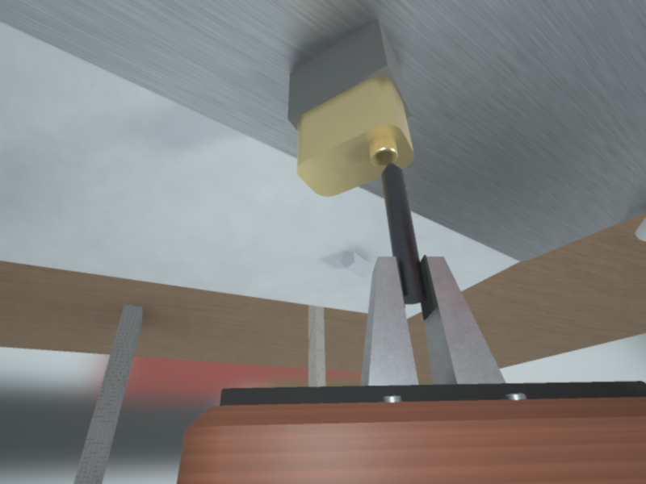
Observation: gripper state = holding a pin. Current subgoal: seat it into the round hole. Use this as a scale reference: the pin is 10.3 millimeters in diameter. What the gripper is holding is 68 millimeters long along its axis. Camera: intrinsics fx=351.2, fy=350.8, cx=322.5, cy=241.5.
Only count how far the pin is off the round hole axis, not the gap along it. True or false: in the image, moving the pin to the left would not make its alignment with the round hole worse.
True
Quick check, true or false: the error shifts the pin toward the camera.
True
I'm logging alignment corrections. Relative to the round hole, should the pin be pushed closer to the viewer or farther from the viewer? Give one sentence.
It should be pushed farther from the viewer.
